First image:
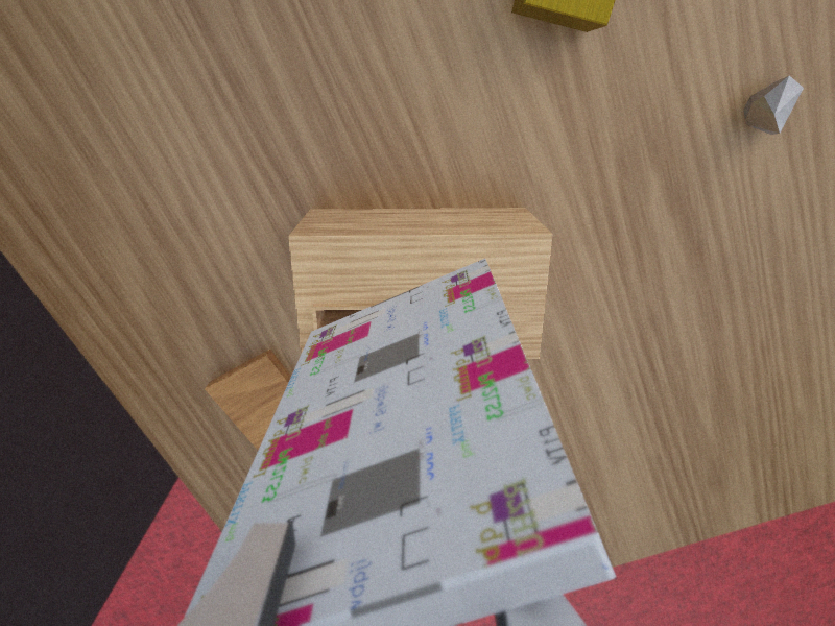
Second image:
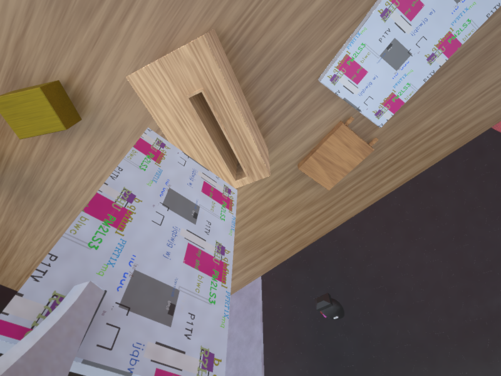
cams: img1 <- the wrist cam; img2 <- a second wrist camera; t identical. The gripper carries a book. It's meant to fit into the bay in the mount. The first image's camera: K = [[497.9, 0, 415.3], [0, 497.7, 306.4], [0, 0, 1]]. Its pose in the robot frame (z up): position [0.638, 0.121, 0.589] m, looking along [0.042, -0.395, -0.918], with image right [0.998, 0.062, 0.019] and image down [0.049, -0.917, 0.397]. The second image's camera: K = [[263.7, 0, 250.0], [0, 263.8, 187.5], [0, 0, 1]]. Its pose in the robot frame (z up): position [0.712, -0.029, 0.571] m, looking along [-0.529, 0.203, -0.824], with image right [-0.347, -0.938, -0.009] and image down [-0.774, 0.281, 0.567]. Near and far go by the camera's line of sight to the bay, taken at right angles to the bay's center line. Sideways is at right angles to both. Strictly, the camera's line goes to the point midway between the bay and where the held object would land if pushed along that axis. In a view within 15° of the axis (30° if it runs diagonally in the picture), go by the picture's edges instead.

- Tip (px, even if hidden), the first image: (400, 305)
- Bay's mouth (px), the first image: (399, 319)
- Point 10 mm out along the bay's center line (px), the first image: (399, 329)
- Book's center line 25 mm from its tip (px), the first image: (398, 333)
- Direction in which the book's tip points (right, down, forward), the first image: [0.00, -0.40, 0.92]
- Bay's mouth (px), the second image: (220, 140)
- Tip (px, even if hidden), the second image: (192, 165)
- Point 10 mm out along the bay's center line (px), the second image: (218, 146)
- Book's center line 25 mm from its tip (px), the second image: (185, 185)
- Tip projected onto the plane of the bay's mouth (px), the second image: (198, 148)
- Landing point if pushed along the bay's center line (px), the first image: (401, 282)
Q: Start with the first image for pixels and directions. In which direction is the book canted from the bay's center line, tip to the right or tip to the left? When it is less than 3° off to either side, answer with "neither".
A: neither
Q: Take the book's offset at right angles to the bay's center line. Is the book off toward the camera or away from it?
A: toward
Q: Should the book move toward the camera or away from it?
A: away
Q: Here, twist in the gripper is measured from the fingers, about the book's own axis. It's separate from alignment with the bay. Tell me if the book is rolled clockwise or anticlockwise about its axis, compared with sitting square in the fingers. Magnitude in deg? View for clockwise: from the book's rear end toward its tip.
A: 24° anticlockwise
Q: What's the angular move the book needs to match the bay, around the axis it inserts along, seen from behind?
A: 24 degrees clockwise
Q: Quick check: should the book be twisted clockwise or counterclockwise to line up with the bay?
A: clockwise
